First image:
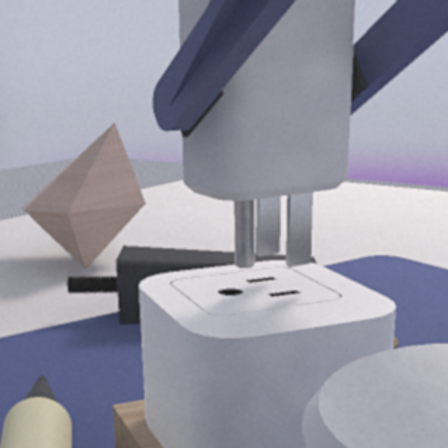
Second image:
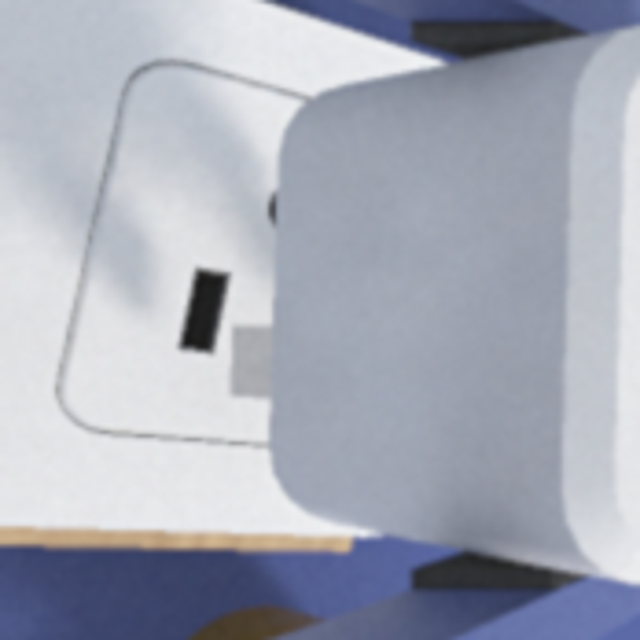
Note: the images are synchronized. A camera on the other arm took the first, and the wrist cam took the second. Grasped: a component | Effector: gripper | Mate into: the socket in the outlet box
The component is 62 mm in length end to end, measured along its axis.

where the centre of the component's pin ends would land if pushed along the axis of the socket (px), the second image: (290, 305)
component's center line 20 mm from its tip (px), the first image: (265, 178)
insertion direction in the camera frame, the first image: [0.01, 0.94, 0.34]
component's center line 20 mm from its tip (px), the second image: (429, 305)
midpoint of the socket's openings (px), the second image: (292, 270)
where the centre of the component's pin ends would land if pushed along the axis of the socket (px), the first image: (265, 286)
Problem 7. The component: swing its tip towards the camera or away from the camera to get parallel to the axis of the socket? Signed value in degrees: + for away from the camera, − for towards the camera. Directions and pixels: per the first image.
0.0
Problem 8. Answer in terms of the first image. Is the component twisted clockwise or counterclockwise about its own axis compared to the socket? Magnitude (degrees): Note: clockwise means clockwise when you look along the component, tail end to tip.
8.6° counterclockwise
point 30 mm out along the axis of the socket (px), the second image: (456, 264)
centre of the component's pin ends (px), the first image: (265, 262)
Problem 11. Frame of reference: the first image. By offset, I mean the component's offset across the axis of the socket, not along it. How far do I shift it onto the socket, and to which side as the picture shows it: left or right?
2.9 mm to the left
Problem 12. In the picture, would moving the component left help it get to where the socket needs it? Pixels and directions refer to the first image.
Yes
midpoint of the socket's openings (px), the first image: (253, 288)
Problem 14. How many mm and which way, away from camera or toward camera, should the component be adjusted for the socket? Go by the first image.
1.8 mm toward the camera.
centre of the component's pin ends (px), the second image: (319, 305)
